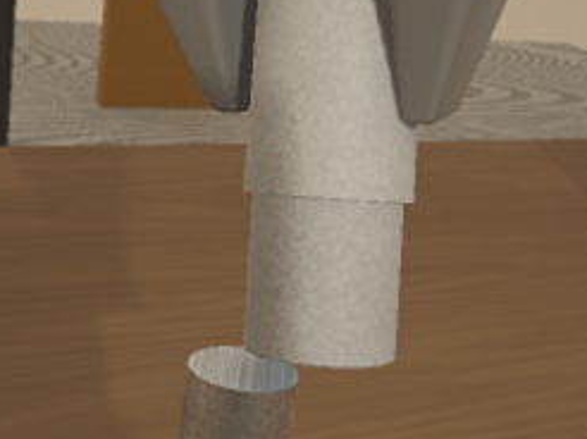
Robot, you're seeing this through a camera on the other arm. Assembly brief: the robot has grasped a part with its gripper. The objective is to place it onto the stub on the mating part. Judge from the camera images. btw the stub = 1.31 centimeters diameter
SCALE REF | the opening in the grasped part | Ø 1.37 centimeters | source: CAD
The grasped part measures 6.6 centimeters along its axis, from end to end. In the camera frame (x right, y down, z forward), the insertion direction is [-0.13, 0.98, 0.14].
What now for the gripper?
Tilt the part's tail end 5 degrees right and 11 degrees to the near side, pivoting on its leading end. Shift the part 8.4 mm left and 1.8 mm to the near side. Then guide it straight on.
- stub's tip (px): (243,368)
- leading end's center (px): (318,353)
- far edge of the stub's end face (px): (248,348)
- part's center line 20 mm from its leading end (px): (328,183)
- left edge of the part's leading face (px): (243,347)
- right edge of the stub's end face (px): (298,377)
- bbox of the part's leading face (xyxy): [243, 339, 394, 369]
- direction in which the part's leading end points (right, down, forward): [-0.07, 1.00, -0.05]
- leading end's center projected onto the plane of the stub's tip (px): (315,374)
